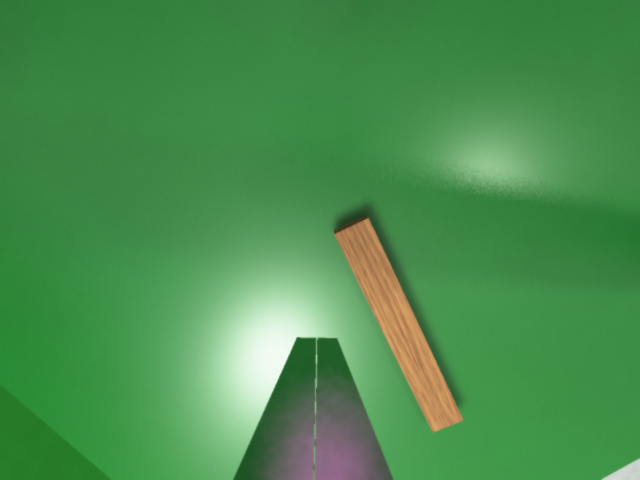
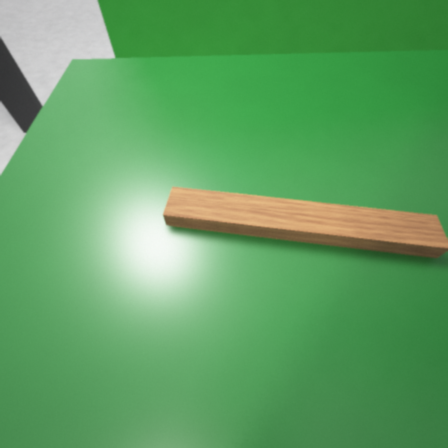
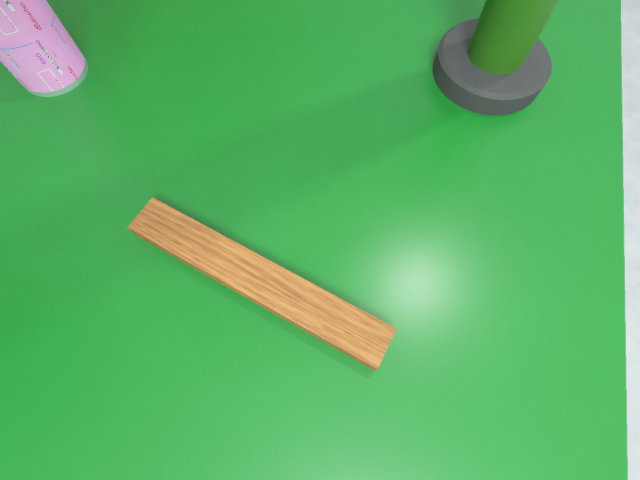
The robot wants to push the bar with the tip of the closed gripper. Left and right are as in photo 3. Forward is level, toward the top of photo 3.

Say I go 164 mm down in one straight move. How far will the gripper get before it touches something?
All the way
